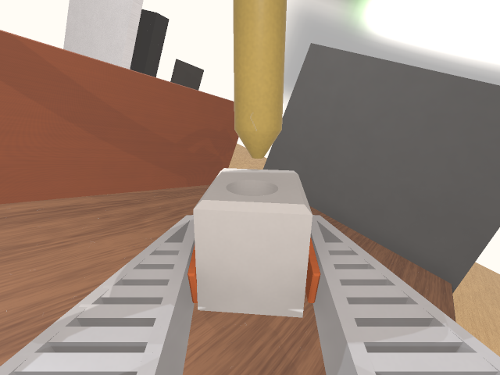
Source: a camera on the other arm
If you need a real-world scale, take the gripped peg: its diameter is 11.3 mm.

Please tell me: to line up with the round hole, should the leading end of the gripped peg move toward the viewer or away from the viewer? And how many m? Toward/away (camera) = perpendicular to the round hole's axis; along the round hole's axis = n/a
toward, 0.0030 m
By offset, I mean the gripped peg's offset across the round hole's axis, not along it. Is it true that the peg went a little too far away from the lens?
Yes
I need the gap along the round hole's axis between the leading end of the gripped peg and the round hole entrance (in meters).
0.0068 m
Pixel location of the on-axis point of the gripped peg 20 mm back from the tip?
(258, 69)
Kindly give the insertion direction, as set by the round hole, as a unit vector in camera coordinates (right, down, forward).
[-0.02, 0.95, 0.30]
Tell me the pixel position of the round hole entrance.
(252, 187)
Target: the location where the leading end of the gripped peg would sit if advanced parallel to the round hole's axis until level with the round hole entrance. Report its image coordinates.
(256, 183)
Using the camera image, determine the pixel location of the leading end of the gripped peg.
(257, 157)
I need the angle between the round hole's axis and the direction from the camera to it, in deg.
72°
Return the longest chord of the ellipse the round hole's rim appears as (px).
52 px
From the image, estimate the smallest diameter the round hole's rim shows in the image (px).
16 px
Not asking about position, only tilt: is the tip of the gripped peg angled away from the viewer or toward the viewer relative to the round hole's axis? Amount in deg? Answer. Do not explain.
toward, 1°
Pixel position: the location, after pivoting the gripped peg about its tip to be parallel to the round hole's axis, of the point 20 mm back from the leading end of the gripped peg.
(260, 69)
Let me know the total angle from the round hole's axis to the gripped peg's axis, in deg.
1°
